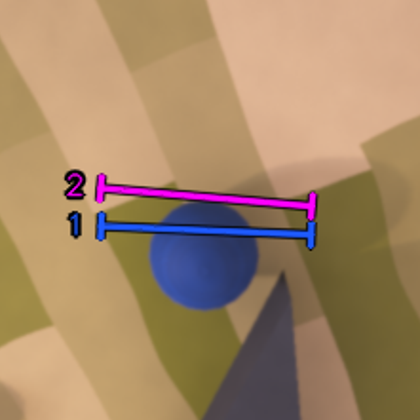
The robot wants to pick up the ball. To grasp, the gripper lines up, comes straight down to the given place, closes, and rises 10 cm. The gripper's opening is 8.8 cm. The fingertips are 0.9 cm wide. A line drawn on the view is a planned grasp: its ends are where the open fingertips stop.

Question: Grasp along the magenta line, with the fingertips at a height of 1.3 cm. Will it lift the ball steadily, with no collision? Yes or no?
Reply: No
